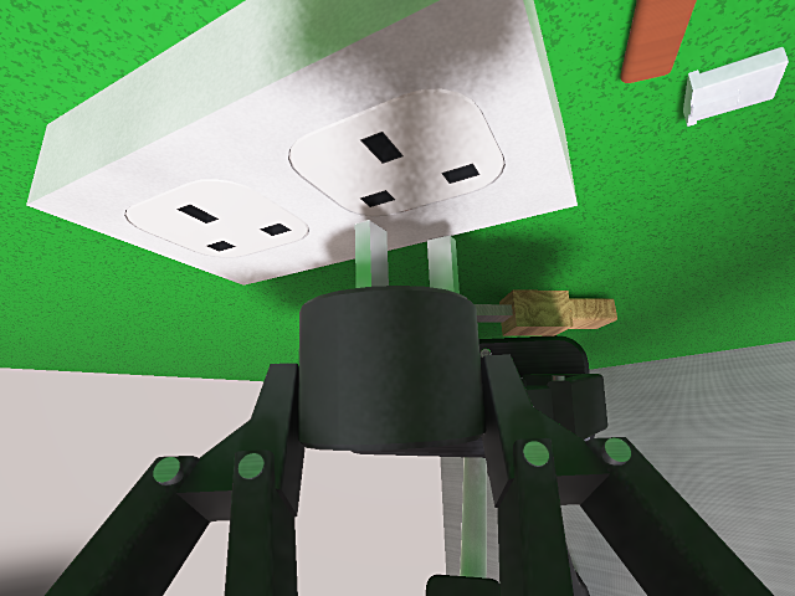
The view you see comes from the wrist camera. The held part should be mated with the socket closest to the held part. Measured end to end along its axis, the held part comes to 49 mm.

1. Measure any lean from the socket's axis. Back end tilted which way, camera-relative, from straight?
Away from the camera.

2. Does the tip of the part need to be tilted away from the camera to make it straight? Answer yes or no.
yes

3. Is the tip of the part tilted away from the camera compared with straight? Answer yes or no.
no

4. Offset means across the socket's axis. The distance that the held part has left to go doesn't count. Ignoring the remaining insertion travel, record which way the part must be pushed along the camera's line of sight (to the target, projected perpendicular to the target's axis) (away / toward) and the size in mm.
Toward, 16.7 mm

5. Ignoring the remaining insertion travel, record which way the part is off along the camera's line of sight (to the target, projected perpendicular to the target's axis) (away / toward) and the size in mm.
Away, 16.7 mm

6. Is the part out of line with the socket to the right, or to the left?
left

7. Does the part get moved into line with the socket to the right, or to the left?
right
